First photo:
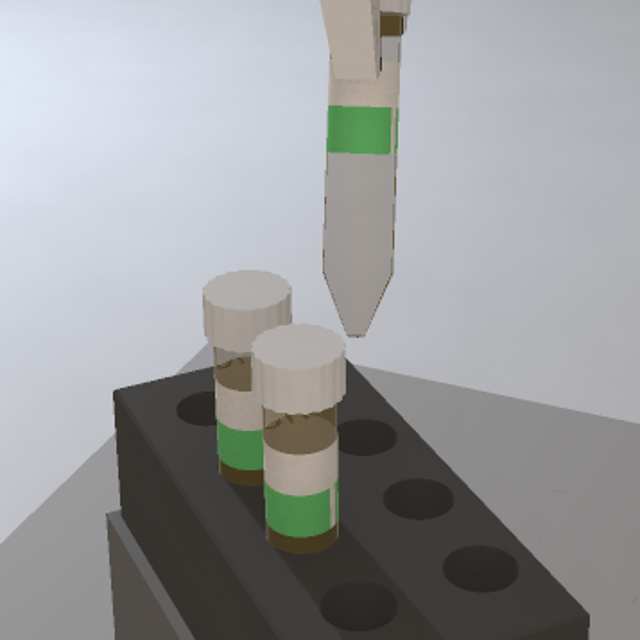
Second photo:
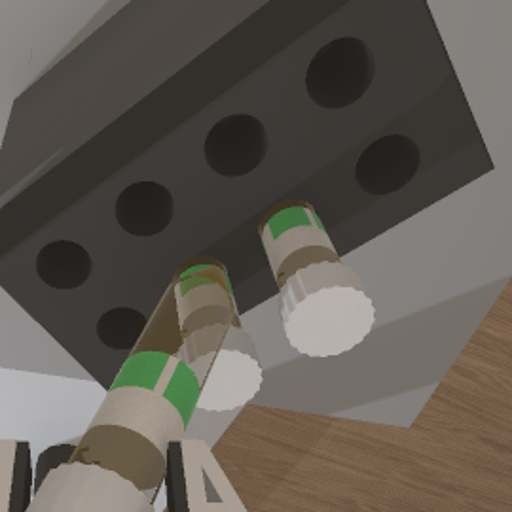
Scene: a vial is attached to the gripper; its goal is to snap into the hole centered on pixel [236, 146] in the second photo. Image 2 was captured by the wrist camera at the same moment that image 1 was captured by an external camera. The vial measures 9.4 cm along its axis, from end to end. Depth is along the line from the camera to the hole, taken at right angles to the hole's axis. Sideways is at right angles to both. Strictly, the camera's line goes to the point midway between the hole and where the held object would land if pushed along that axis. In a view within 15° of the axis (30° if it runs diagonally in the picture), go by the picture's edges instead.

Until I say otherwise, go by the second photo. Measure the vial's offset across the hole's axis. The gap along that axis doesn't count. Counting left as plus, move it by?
-15.3 mm

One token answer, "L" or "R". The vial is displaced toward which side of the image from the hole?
L

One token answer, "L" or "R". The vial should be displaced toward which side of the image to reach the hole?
R

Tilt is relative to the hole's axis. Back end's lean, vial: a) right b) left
b

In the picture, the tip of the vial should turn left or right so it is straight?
left

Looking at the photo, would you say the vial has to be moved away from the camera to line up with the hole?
No
